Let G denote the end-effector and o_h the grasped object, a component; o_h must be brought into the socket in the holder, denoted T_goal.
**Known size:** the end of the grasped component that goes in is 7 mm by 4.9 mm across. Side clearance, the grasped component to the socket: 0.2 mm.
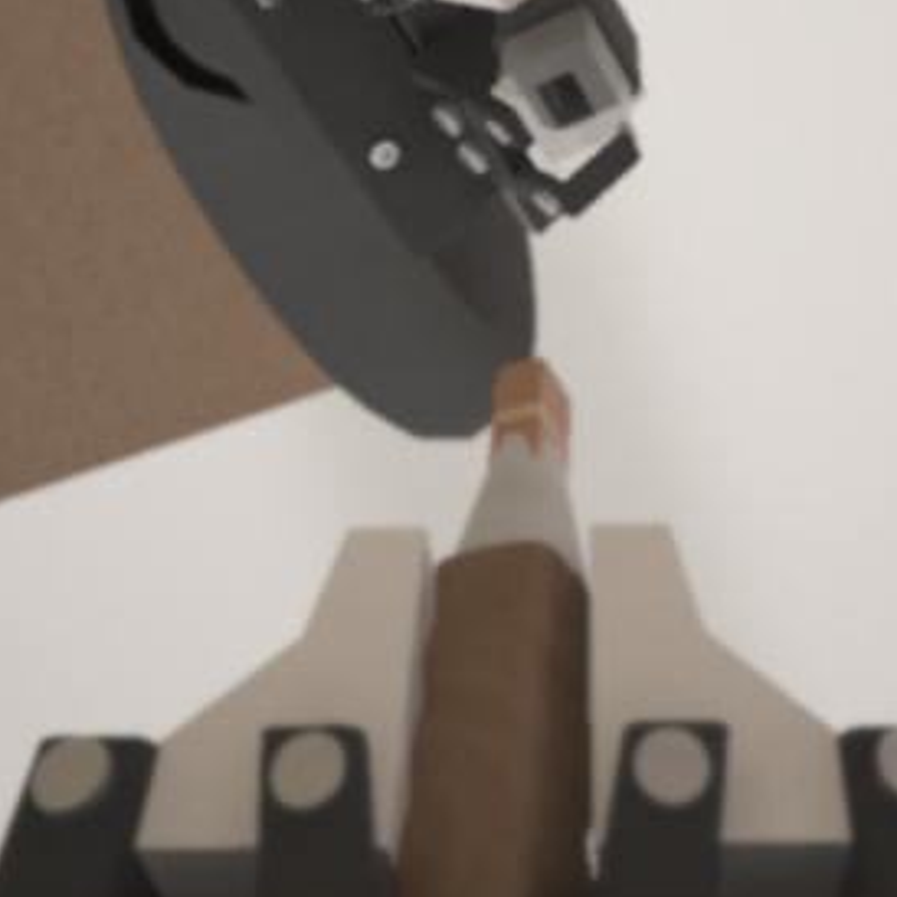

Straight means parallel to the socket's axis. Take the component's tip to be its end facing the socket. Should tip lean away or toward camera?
away
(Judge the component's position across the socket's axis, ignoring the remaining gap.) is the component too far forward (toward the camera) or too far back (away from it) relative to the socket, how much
too far back, 8.2 mm
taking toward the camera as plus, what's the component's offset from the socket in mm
-8.2 mm
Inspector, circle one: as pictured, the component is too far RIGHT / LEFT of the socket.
Left
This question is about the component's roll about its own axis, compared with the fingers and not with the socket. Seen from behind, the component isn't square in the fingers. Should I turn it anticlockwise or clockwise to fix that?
clockwise
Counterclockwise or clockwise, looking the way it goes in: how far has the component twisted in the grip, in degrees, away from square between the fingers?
counterclockwise, 22 degrees
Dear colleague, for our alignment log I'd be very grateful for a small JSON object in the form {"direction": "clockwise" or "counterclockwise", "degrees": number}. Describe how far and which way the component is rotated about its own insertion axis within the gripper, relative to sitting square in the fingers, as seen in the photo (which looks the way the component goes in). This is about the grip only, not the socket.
{"direction": "counterclockwise", "degrees": 22}
